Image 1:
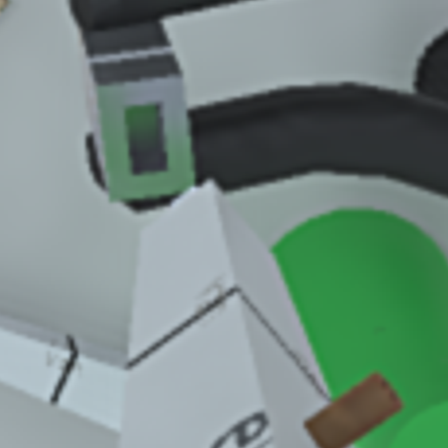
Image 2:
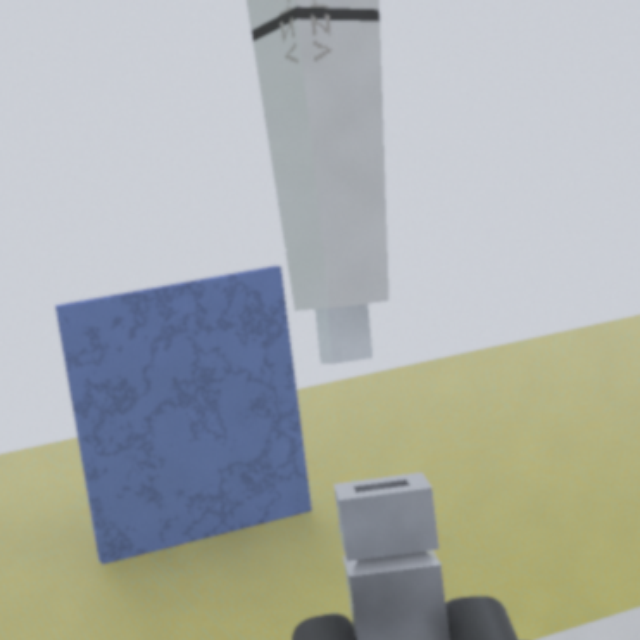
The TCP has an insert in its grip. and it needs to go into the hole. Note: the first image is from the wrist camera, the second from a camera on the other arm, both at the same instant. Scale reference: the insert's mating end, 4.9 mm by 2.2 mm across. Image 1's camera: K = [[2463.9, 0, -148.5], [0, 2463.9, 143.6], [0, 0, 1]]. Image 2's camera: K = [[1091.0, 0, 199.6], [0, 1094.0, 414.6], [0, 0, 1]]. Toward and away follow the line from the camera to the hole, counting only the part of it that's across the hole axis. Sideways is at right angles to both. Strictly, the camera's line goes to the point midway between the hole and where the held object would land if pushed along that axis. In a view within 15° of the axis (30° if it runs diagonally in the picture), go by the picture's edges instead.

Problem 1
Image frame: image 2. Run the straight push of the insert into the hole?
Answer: No. Swing the insert's tail end 3.9 deg closer to the camera, pivoting on its leading end. Roll it 31.5 deg clockwise, as seen from its tail end. Shift the insert 1.9 mm right and 2.7 mm farther from the camera. Then push it straight in.
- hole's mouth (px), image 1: (146, 139)
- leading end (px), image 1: (203, 219)
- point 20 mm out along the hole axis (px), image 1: (174, 227)
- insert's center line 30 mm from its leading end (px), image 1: (228, 374)
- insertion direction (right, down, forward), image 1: [0.02, -0.30, 0.95]
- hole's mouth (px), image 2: (381, 485)
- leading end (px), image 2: (346, 361)
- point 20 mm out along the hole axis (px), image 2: (357, 291)
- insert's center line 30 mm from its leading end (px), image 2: (317, 48)
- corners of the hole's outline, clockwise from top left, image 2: (353, 486), (406, 479), (410, 485), (355, 492)
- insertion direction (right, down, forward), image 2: [0.15, 0.98, 0.16]
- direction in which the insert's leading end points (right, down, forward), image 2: [0.11, 0.99, 0.10]
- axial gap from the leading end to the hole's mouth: 13.6 mm
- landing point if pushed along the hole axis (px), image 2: (363, 494)
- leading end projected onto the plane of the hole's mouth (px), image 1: (182, 160)
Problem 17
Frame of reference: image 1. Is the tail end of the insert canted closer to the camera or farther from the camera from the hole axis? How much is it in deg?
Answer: closer, 2.8 deg
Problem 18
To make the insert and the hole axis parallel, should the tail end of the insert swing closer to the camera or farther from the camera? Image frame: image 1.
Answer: farther
